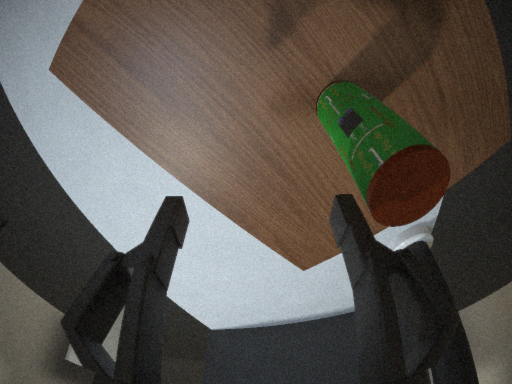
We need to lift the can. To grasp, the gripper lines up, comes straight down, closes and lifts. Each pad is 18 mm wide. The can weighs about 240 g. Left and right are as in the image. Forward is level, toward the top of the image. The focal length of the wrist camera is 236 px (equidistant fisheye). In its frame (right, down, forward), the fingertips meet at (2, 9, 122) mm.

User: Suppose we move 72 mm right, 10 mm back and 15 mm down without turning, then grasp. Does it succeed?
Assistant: No.

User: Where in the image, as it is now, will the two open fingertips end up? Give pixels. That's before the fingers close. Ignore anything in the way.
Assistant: (312, 204) and (415, 201)

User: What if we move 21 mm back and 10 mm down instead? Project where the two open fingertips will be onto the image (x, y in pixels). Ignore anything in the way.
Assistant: (196, 222) and (320, 220)

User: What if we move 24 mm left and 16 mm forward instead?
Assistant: (138, 185) and (290, 183)
